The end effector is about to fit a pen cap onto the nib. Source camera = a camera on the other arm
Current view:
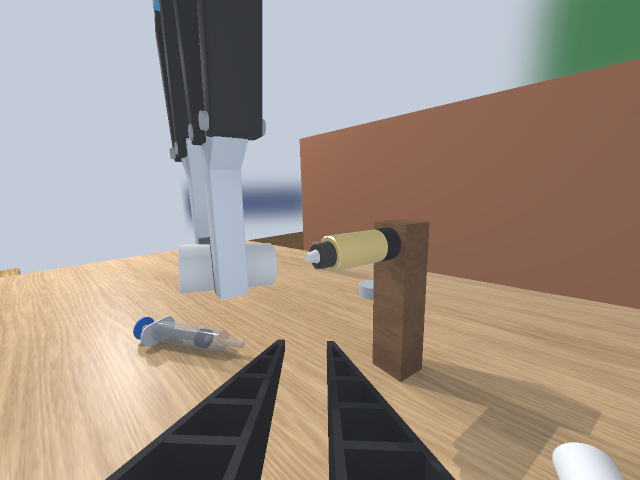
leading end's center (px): (270, 263)
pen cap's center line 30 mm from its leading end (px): (194, 268)
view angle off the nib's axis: 59 degrees
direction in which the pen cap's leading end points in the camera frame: [0.87, -0.03, 0.48]
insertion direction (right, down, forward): [0.82, -0.13, 0.55]
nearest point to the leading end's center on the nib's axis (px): (274, 264)
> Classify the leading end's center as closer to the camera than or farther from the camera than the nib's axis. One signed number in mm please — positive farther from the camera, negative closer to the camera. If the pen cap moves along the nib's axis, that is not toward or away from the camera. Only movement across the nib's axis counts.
3.7
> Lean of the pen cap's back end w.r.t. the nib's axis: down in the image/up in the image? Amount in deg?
up, 7 degrees
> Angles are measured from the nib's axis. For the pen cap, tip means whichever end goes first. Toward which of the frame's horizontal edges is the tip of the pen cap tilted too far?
Toward the bottom edge
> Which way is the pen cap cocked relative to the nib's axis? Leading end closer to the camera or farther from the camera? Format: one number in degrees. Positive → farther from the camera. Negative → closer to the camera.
-4
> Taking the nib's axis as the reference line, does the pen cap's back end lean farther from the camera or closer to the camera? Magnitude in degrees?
farther, 4 degrees
